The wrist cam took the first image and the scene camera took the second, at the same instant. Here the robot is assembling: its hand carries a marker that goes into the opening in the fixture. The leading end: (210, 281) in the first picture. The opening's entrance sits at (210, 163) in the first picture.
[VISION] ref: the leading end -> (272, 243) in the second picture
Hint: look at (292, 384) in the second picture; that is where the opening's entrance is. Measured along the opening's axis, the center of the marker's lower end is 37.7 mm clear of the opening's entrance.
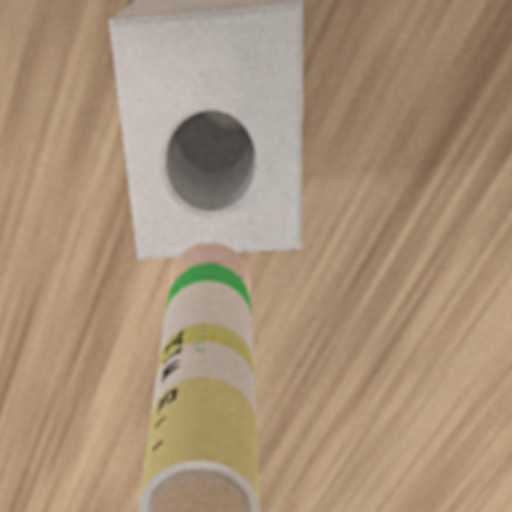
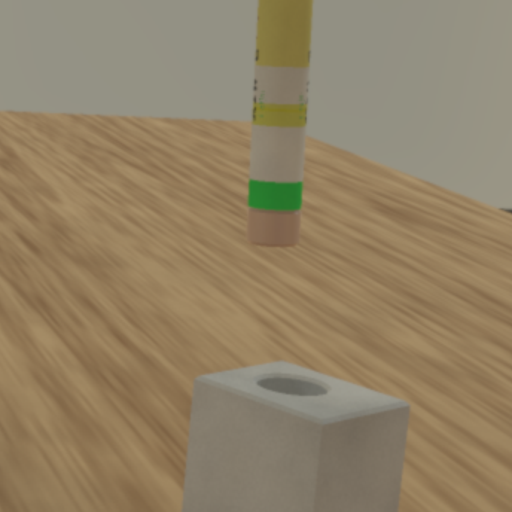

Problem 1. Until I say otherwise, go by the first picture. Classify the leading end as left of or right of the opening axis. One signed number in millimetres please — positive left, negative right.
-0.7
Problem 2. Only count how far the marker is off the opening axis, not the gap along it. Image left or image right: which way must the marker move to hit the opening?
Image left
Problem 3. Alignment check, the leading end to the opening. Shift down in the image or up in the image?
Up
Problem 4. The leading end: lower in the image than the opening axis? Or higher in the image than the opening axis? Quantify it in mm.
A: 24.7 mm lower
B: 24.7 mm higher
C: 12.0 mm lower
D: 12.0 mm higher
C
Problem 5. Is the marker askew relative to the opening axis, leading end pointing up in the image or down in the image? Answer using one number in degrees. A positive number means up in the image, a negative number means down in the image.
3
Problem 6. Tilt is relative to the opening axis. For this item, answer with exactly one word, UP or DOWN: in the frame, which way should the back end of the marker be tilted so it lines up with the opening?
UP
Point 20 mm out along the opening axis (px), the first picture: (208, 186)
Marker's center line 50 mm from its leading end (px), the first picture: (203, 425)
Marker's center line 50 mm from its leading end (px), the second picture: (282, 65)
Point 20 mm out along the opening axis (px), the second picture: (299, 314)
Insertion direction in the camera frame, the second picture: [-0.06, 0.98, 0.17]
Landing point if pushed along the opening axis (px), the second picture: (259, 372)
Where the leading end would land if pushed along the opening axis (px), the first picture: (213, 223)
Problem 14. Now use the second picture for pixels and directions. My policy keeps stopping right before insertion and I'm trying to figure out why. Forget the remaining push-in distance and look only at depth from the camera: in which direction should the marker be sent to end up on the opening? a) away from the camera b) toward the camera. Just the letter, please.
b
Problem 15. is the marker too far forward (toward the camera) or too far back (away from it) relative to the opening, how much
too far back, 7.7 mm
